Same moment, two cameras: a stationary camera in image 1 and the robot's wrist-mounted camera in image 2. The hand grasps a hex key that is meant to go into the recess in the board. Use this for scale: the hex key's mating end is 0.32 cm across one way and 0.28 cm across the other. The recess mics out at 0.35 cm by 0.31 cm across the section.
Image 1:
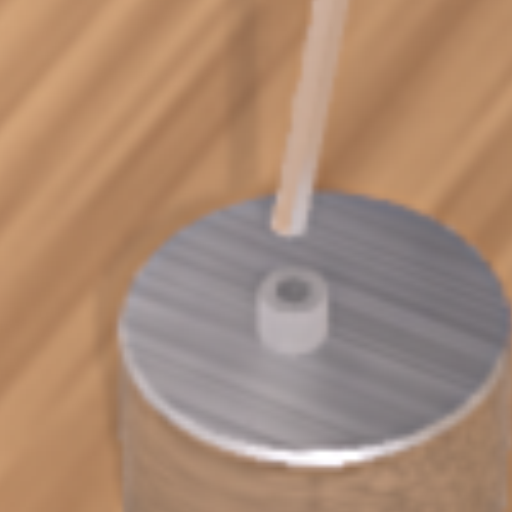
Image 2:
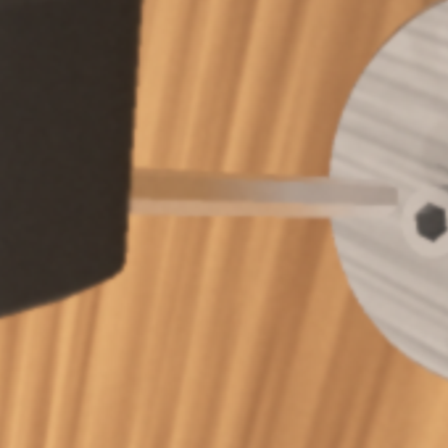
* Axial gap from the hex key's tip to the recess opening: 5.0 mm
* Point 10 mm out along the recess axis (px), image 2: [352, 236]
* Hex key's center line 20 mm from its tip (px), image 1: [324, 35]
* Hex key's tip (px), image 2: [383, 199]
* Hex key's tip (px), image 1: [287, 227]
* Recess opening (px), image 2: [431, 222]
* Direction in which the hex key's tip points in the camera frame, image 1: [-0.13, 0.66, 0.74]
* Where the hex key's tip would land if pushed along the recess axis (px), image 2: [422, 193]
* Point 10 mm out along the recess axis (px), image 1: [293, 203]
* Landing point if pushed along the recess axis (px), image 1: [287, 270]
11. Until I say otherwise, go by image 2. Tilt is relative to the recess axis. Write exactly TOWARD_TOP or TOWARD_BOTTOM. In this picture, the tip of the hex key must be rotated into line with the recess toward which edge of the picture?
TOWARD_TOP
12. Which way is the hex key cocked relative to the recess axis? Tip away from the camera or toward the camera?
Away
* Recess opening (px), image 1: [293, 290]
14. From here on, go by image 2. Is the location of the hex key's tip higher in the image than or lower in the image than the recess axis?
Higher
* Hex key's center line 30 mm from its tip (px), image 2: [146, 191]
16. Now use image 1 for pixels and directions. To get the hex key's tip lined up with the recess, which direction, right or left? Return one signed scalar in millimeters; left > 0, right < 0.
-0.5
